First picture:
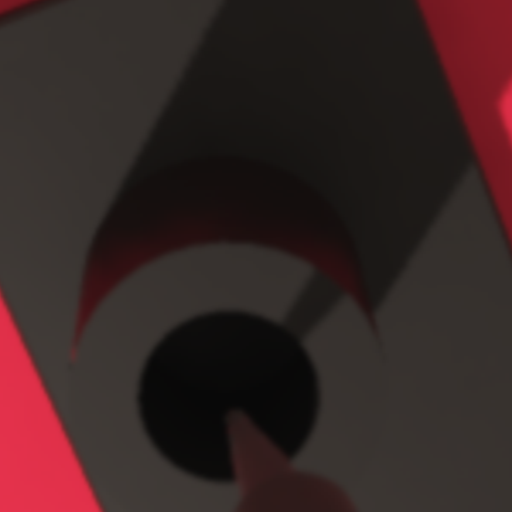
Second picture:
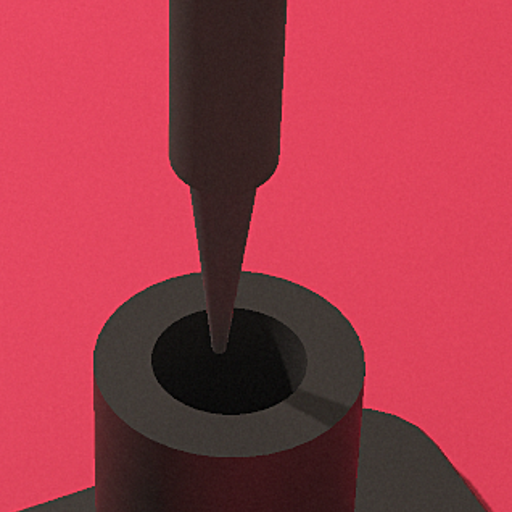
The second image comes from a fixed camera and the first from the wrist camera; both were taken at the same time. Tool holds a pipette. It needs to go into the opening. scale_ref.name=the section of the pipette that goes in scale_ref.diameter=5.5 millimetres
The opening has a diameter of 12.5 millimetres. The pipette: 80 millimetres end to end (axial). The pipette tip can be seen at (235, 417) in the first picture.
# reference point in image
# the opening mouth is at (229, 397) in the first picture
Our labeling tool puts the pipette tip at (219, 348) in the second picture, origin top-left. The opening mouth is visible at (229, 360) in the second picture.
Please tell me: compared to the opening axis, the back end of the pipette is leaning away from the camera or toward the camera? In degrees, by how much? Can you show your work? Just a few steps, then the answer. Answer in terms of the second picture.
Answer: If it were straight, the pipette would be seen about 47° from end-on
It's seen about 39° from end-on
Its back end leans 47 - 39 = 8° toward the camera, so its leading end points away from the camera
Final answer: Toward, 8°
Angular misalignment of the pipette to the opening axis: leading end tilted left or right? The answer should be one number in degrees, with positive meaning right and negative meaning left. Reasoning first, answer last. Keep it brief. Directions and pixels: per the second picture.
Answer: Leading end at (219, 348)
30 mm back along its center line: (226, 79)
If it were straight, that would be at (227, 40)
The difference has a component of 0.3 px left
At about 14.11 px/mm, that's 0.3 / 14.11 = 0.0 mm
Its back end leans asin(0.0 / 30) = 0° that way
Final answer: 0
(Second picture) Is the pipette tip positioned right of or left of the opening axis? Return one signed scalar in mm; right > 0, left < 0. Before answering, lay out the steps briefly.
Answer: Leading end at (219, 348), opening at (229, 360)
Gap along the axis ≈ 1.7 mm
Pushed straight in, it lands at (218, 363)
Its miss has a component of 10.5 px left
Scale that way ≈ 12.56 px/mm
Offset = 10.5 / 12.56 = 0.8 mm
Final answer: -0.8
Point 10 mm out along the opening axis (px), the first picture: (231, 444)
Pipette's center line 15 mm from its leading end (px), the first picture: (273, 493)
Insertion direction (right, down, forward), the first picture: [-0.09, -0.36, 0.93]
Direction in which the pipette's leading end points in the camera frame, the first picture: [-0.23, -0.36, 0.90]
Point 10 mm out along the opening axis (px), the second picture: (232, 265)
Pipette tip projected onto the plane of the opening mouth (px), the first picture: (234, 409)
